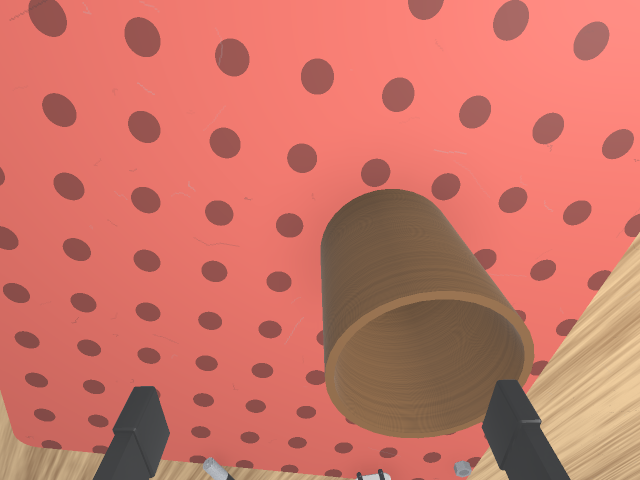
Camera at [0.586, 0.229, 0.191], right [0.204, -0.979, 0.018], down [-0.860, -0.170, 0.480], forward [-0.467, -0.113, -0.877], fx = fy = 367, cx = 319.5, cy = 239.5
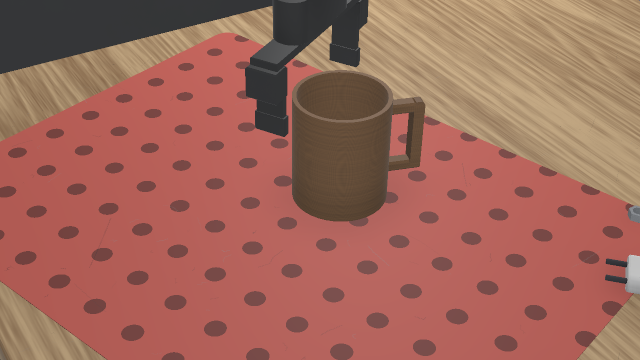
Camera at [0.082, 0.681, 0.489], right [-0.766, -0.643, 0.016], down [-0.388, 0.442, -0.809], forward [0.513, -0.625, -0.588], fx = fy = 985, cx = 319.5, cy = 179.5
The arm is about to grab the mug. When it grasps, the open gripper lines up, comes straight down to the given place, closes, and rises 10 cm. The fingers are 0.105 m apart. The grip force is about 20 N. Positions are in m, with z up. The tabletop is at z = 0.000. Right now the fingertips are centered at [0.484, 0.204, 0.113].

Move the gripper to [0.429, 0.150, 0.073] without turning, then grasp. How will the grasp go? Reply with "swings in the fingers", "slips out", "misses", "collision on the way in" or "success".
slips out
